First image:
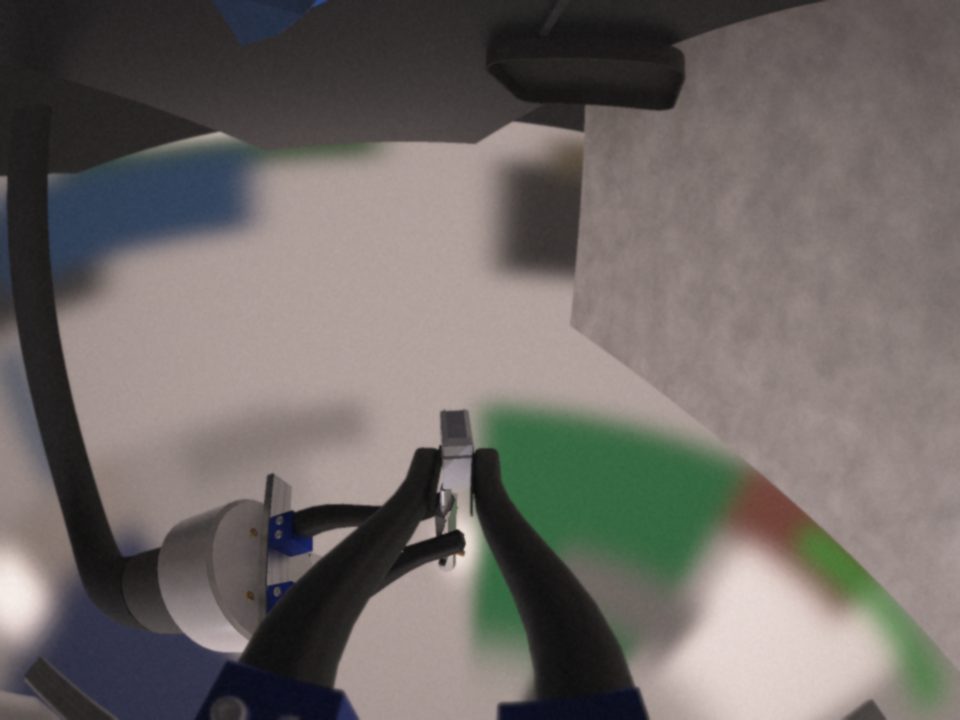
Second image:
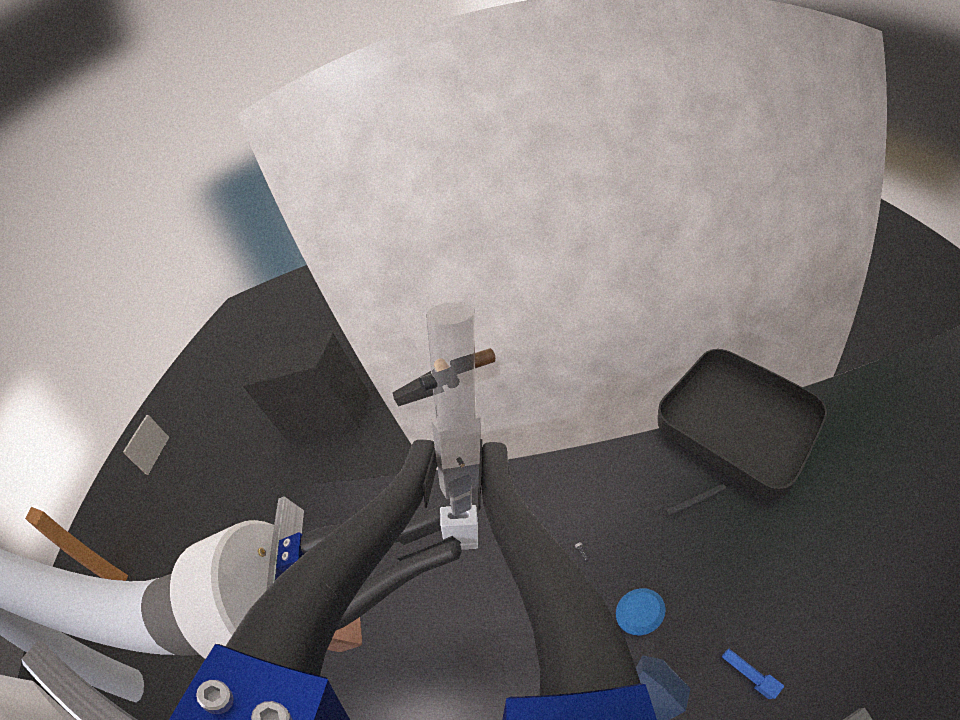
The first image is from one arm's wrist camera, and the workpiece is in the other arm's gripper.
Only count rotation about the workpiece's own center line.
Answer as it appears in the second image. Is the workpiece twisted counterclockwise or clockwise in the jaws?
counterclockwise
